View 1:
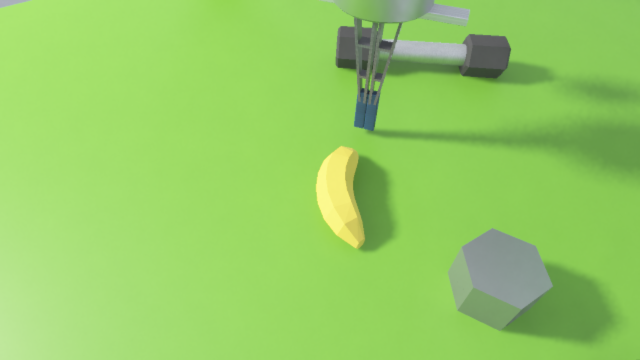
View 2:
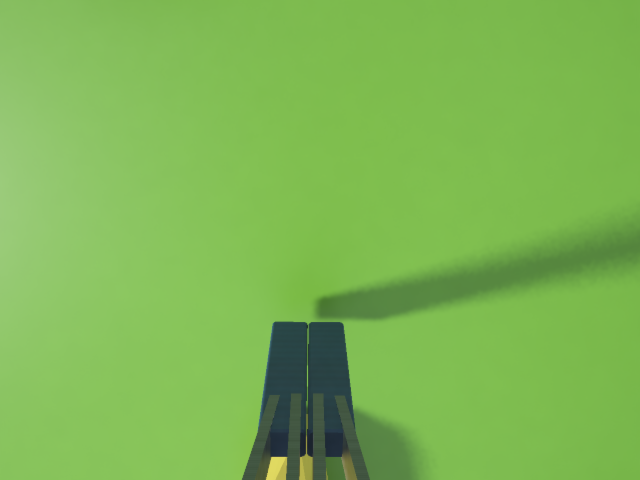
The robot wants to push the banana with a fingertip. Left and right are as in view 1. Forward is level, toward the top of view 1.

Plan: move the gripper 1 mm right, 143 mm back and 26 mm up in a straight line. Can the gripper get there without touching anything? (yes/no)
yes
